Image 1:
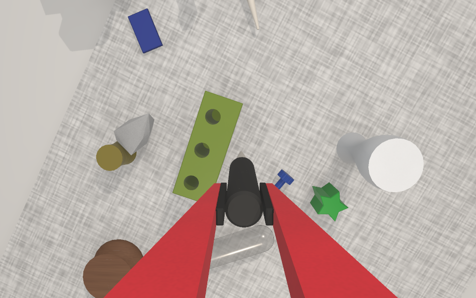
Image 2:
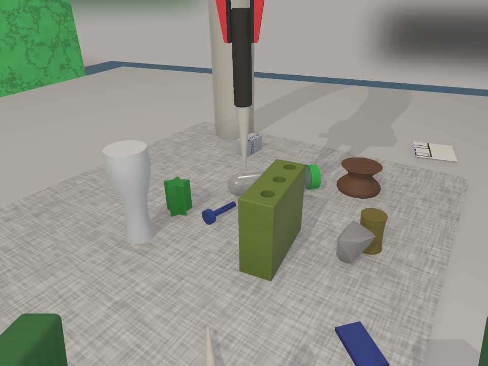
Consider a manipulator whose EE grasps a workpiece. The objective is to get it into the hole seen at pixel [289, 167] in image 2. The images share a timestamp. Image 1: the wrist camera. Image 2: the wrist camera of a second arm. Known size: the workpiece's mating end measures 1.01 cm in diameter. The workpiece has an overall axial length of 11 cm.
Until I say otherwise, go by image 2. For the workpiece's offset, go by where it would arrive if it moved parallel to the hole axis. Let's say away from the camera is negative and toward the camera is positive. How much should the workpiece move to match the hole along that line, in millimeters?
-20.9 mm
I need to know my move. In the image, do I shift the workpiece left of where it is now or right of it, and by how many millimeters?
Right of it, 35.6 mm
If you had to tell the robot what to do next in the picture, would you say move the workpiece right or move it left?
I'd say move it right.
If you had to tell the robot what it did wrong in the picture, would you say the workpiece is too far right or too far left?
I'd say it's too far left.
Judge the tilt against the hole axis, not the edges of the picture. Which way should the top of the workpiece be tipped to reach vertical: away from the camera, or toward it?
toward
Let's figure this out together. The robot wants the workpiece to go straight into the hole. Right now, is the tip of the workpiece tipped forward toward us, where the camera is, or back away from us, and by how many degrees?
Forward toward us, 2 degrees.
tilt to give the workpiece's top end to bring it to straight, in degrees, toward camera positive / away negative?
+2°
